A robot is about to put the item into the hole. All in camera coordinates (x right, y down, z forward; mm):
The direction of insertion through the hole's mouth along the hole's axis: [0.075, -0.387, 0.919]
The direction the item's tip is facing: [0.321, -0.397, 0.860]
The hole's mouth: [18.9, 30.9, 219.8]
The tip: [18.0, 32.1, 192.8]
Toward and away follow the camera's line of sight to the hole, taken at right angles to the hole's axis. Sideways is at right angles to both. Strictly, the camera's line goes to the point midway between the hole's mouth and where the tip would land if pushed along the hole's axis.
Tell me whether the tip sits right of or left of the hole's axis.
right

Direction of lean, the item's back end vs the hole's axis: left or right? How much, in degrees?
left, 14 deg

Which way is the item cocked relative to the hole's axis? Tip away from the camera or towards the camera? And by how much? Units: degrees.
towards, 1 deg

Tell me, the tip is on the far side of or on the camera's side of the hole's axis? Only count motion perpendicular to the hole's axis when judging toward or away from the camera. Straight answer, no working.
camera's side
